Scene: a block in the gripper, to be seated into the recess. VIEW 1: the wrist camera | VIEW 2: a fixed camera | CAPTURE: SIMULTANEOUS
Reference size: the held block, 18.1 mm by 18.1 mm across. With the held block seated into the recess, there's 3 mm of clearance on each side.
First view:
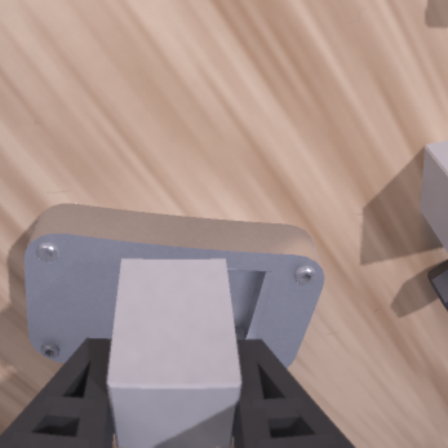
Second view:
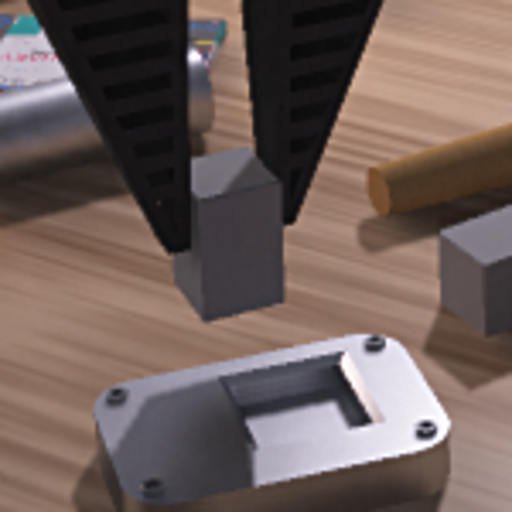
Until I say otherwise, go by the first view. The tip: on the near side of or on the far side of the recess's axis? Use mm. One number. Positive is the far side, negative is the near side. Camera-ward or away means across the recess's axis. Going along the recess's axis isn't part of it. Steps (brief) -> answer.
The first view: tip at (173, 294), recess at (204, 311)
The second view: tip at (229, 293), recess at (301, 398)
Let g be the gap along the axis, d the offset away from the first view's camera, and s the offset to the right in the first view
s ≈ -6.2 mm
In the first view it looks -3.6 mm out along the axis: 0.72 g + 0.69 d + 0.02 s = -3.6
In the second view it looks 21.8 mm out along the axis: 0.84 g - 0.5 d + 0.22 s = 21.8
Solving: g = 15.2 mm, d = -20.9 mm
Final answer: -20.9
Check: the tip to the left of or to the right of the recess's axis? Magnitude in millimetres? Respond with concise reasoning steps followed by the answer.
Tip at (173, 294), recess at (204, 311)
Gap along the axis ≈ 15.2 mm
Pushed straight in, it lands at (173, 243)
Its miss has a component of 28.5 px left
Scale that way ≈ 4.62 px/mm
Offset = 28.5 / 4.62 = 6.2 mm
Final answer: Left, 6.2 mm
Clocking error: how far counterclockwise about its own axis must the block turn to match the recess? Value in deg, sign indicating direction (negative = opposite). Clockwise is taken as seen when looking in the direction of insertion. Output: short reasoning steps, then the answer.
Across its tip, its midline runs from (126, 293) to (220, 293)
Matched to the recess, that would run from (126, 290) to (219, 297)
So it's rolled about 7° counterclockwise
Final answer: -7
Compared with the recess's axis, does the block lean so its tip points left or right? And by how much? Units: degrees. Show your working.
Tip at (173, 294)
20 mm back along its center line: (173, 379)
If it were straight, that would be at (172, 379)
The difference has a component of 1.1 px right
At about 6.43 px/mm, that's 1.1 / 6.43 = 0.2 mm
Its back end leans asin(0.2 / 20) = 1° that way, so its tip points left
Final answer: Left, 1°
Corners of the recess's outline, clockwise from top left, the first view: (156, 269), (267, 277), (245, 347), (146, 341)
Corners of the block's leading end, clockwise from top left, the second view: (176, 284), (252, 265), (282, 303), (205, 323)
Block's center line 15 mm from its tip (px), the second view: (226, 229)
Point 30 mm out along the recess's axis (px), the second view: (295, 268)
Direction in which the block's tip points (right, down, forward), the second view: [0.03, 0.96, 0.27]
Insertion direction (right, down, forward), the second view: [0.03, 0.96, 0.28]
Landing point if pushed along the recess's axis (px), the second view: (232, 357)
